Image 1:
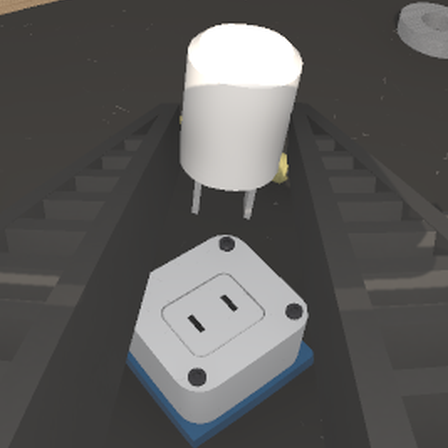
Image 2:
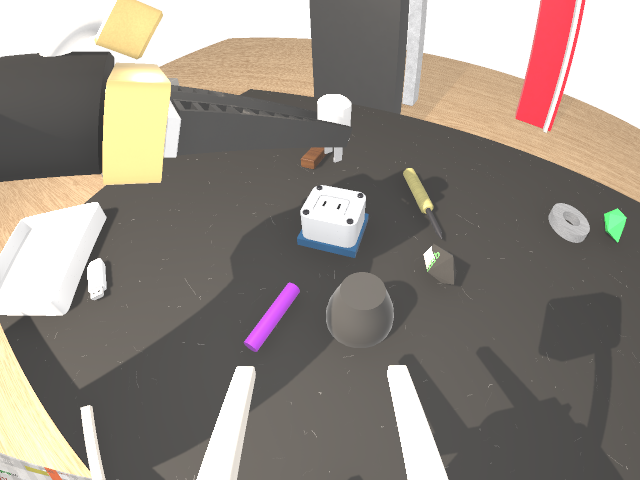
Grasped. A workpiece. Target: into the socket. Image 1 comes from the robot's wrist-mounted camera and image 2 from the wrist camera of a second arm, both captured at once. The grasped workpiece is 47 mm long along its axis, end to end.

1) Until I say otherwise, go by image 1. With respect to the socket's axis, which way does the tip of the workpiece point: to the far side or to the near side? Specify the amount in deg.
0°

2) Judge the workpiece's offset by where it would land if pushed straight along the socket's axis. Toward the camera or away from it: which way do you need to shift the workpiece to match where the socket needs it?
Toward

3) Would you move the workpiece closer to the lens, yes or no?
Yes

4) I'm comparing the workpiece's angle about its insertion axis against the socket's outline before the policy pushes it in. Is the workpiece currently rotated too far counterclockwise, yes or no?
No.

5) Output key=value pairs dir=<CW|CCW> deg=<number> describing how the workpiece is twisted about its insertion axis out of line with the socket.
dir=CW deg=40

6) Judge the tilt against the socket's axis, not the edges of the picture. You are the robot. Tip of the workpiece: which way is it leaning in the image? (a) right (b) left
b

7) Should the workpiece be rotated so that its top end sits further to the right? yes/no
no
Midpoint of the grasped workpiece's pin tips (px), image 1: x=221, y=207
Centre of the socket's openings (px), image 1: x=212, y=313
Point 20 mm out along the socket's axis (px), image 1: x=213, y=275
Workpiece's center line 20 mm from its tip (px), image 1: x=230, y=148
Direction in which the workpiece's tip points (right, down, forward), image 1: [-0.14, 0.75, 0.65]
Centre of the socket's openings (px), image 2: x=331, y=205
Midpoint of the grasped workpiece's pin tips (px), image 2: x=333, y=156
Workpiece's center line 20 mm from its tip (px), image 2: x=333, y=134
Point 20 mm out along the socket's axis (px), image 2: x=331, y=186
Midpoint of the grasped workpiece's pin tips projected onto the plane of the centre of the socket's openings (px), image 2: x=333, y=205
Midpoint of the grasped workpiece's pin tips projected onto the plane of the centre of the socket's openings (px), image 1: x=217, y=310

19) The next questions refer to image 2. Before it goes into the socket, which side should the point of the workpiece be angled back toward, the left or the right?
It should be angled back toward the right.

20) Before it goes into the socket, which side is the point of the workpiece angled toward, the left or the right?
It's angled toward the left.
